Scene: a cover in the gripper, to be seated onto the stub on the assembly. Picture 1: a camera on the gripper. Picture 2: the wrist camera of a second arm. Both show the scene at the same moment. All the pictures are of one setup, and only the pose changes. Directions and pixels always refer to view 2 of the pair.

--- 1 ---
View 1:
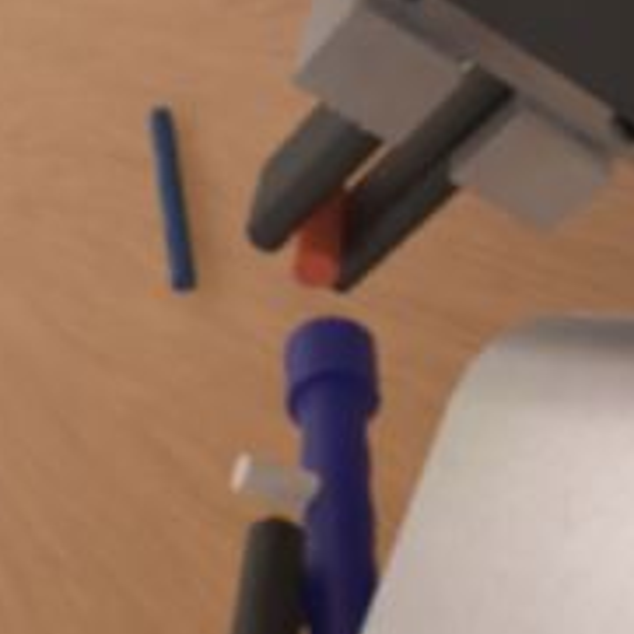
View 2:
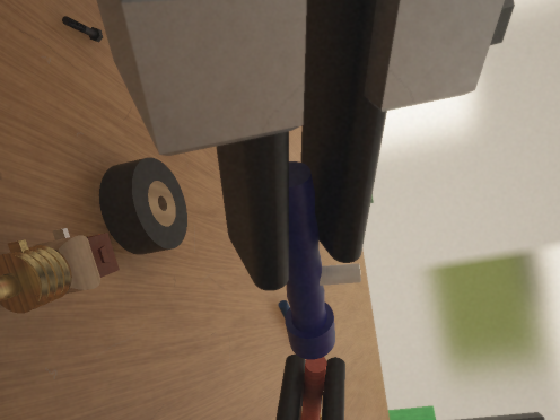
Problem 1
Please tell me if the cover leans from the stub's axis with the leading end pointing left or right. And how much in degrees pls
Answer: 7° right
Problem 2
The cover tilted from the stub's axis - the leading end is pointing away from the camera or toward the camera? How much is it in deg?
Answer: 1° away
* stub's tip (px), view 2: [315, 362]
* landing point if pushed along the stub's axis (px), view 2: [309, 376]
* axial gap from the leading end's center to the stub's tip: 19.1 mm

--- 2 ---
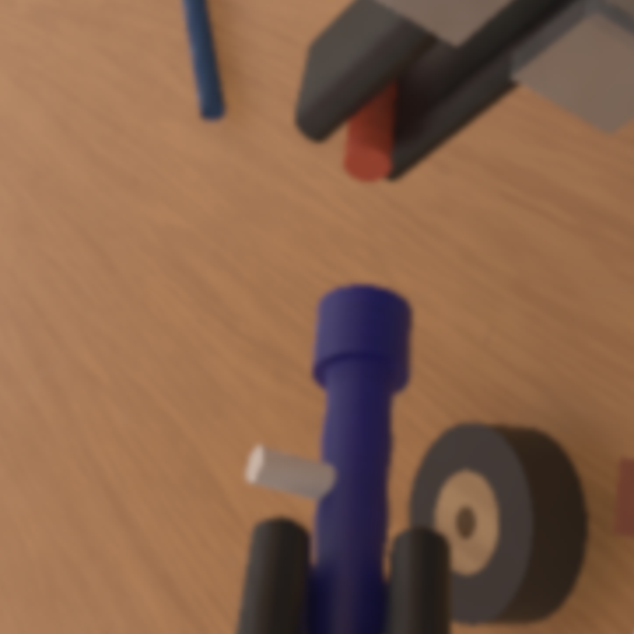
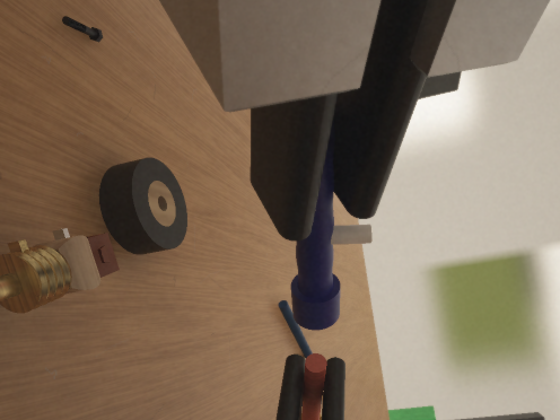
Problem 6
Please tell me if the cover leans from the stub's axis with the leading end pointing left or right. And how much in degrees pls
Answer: 4° right
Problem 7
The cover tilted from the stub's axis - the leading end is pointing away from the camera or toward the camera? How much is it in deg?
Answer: 6° toward
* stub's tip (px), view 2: [315, 362]
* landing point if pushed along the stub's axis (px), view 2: [312, 364]
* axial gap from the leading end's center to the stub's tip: 25.6 mm
